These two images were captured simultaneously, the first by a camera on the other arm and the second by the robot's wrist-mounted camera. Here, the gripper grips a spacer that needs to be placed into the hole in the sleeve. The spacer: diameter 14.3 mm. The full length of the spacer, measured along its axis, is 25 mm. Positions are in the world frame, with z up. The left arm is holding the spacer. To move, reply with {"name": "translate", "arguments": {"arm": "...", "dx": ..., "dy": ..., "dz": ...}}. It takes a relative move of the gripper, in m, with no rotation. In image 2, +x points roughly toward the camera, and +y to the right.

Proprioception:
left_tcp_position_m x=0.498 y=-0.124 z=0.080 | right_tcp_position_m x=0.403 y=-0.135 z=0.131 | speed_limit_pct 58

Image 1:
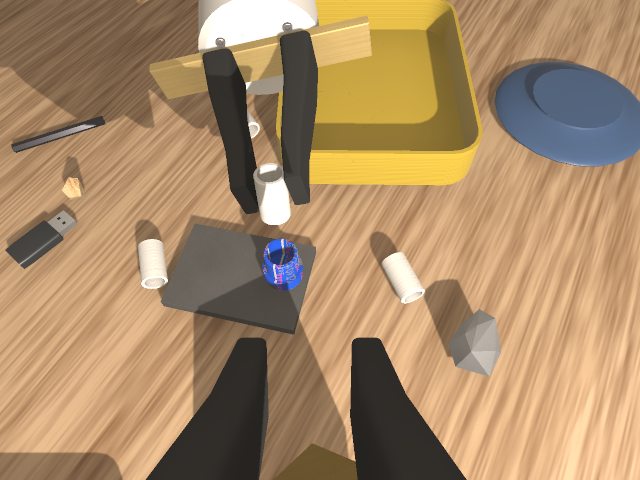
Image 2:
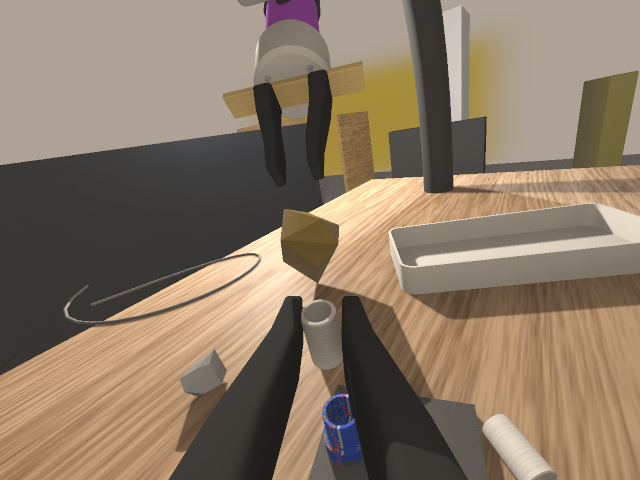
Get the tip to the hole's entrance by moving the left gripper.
{"name": "translate", "arguments": {"arm": "left", "dx": -0.001, "dy": 0.000, "dz": -0.035}}
